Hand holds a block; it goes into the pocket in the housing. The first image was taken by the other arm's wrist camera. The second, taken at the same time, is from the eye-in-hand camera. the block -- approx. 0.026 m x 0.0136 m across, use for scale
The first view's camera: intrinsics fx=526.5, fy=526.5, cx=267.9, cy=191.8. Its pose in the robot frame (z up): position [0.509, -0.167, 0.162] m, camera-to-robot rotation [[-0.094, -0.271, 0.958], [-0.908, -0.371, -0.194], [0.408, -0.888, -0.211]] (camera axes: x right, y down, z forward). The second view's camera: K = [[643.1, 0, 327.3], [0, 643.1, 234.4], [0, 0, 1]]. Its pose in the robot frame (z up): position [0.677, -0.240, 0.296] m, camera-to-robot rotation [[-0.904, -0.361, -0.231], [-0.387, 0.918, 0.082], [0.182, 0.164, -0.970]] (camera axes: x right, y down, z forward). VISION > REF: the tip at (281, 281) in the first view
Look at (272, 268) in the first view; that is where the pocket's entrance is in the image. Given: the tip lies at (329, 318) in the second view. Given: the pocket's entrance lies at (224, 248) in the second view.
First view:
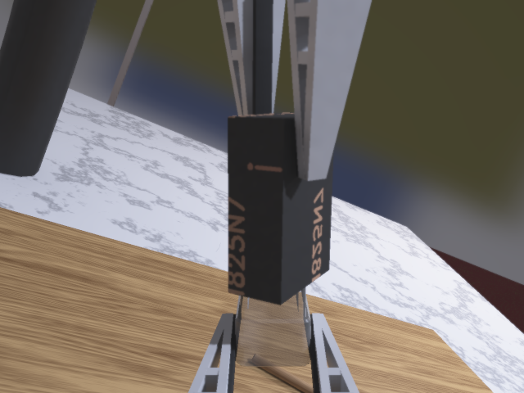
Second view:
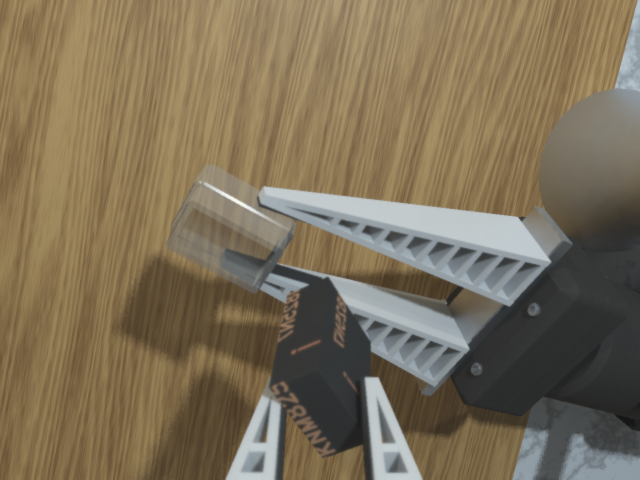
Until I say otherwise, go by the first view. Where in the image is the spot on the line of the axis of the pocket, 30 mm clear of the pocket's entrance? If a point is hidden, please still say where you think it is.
(272, 173)
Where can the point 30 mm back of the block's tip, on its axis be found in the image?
(284, 157)
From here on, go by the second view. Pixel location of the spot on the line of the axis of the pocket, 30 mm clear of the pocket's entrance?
(198, 307)
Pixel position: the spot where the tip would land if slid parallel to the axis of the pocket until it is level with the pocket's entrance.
(331, 300)
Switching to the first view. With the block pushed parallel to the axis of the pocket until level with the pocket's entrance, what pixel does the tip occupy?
(281, 316)
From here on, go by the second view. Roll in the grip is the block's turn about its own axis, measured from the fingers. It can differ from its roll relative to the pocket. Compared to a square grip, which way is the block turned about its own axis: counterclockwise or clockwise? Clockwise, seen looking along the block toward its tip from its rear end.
Counterclockwise
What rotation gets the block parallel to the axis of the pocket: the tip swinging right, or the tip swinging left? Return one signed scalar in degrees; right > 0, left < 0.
1
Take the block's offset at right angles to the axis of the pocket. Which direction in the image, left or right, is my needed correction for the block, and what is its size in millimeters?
Left, 35.3 mm
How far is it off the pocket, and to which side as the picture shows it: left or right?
35.3 mm to the right
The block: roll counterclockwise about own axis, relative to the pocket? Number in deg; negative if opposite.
-30
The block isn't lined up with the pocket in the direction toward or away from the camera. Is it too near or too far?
Too far
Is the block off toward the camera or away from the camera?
away from the camera
